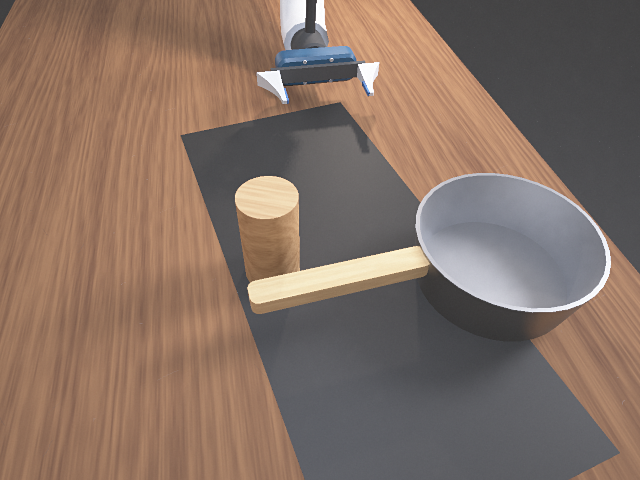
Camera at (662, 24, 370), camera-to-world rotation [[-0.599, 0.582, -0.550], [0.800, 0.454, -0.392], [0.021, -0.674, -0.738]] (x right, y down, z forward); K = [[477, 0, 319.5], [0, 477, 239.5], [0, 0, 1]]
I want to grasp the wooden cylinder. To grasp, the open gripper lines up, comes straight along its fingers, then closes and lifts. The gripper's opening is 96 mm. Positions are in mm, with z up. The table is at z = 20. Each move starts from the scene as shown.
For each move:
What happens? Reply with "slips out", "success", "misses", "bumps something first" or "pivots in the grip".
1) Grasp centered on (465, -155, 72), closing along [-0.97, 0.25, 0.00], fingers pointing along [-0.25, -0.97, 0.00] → bumps something first
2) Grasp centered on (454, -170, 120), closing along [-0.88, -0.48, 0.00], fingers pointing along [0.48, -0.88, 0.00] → misses
